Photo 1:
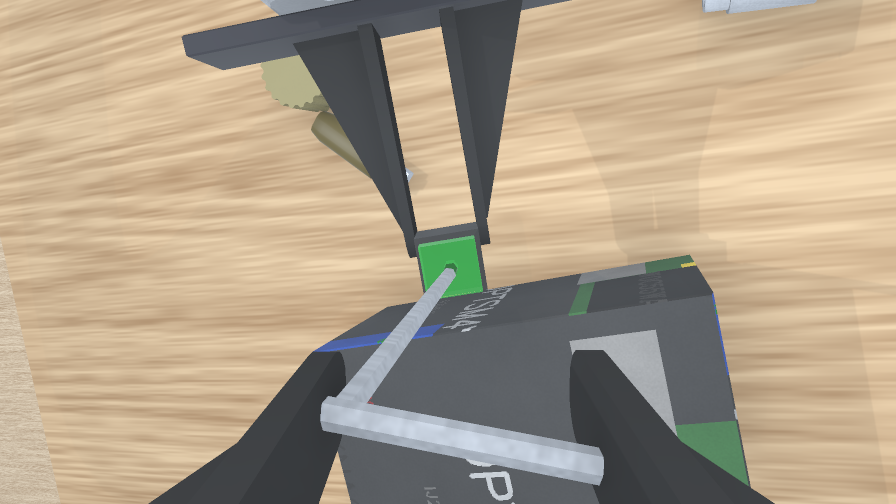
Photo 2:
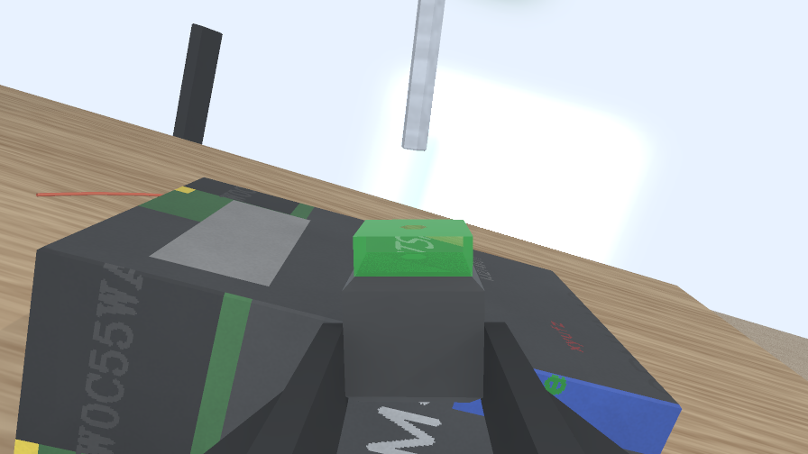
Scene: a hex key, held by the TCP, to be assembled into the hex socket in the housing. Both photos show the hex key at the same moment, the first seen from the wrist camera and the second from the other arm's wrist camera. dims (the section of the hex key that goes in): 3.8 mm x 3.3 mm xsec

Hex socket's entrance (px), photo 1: (450, 269)
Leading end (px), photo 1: (449, 274)
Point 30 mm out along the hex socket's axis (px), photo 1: (449, 298)
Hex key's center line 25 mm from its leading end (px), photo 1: (431, 296)
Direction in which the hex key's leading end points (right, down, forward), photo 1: [0.15, -0.15, 0.98]
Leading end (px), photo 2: (413, 149)
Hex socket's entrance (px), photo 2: (413, 227)
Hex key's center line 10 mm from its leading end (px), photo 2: (422, 77)
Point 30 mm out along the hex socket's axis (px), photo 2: (412, 15)
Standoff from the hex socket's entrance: 11.5 mm
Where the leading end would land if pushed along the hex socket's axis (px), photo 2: (414, 228)
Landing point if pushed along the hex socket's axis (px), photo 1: (449, 265)

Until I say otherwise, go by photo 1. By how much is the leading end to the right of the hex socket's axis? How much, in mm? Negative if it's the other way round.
-0.3

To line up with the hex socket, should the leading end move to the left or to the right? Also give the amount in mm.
0.3 mm right

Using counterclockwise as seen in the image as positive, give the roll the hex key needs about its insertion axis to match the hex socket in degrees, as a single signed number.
17

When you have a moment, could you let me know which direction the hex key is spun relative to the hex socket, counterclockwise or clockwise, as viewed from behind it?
Clockwise

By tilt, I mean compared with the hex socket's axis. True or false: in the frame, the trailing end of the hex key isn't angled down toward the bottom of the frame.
True

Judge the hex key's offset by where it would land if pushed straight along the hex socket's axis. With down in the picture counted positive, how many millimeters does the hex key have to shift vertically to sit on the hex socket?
1.3 mm

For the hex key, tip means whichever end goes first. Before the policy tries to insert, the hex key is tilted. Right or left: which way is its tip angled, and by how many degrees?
Right, 8 degrees
